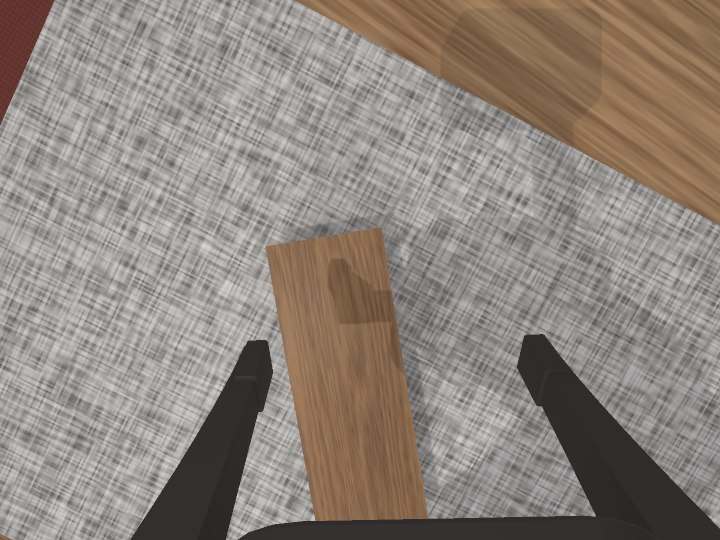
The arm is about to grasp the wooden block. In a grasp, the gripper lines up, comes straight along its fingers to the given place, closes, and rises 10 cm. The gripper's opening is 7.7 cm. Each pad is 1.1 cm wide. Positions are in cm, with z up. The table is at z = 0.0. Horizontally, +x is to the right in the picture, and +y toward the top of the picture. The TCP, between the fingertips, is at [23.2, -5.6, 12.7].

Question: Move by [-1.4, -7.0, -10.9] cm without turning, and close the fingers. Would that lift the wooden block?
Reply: Yes
